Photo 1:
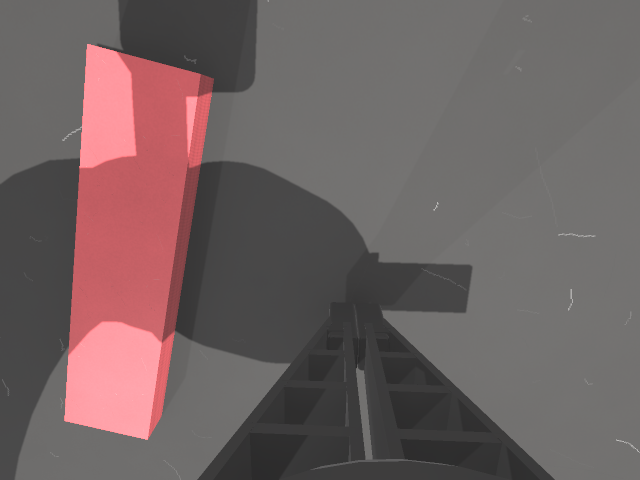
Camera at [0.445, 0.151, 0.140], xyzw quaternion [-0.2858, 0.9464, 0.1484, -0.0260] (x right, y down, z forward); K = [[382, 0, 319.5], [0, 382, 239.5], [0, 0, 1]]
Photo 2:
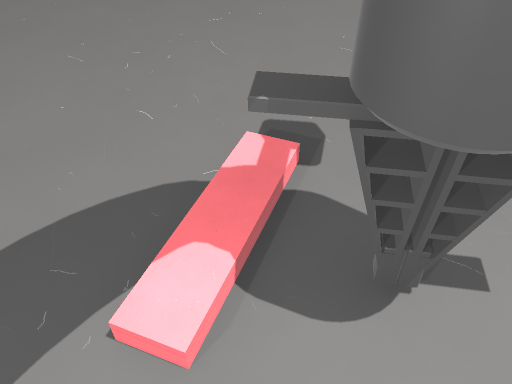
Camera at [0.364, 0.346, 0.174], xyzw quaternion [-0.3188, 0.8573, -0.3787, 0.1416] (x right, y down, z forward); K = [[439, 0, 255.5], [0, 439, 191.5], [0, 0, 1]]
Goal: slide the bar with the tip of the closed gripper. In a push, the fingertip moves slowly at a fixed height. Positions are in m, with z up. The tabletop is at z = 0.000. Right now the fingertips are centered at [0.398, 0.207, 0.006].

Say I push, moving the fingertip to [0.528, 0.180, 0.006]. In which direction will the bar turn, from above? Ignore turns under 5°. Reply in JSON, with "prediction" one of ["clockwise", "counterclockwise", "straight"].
{"prediction": "counterclockwise"}

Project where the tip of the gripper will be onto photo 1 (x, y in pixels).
[75, 54]
